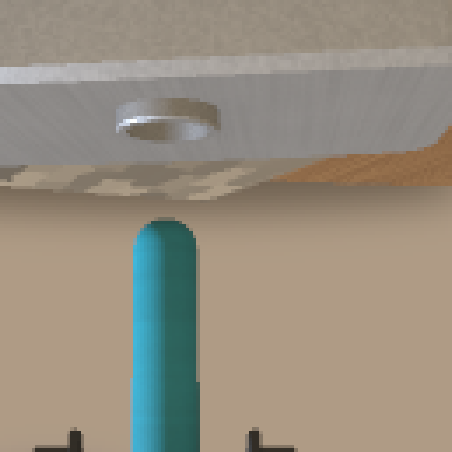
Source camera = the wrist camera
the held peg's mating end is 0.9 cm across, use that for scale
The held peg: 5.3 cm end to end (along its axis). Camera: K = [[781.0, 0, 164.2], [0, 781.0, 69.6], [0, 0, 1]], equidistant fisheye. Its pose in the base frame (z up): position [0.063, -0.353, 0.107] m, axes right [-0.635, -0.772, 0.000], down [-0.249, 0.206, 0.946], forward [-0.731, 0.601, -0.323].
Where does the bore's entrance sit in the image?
(167, 132)
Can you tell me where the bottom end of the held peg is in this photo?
(165, 219)
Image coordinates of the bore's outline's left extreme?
(126, 132)
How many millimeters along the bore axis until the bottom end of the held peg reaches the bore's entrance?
12.6 mm
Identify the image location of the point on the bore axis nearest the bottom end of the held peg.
(167, 218)
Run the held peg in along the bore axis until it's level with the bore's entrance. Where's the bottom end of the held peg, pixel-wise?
(165, 133)
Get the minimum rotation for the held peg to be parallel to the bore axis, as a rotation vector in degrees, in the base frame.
[-4, -5, 0]
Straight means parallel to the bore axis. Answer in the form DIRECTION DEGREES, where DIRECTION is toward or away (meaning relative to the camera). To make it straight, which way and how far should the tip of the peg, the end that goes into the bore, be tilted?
toward 6
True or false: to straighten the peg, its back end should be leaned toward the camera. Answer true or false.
false
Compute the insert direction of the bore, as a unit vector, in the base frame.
[0.00, 0.00, -1.00]
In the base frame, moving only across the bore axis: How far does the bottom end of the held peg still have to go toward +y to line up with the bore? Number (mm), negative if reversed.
-0.8
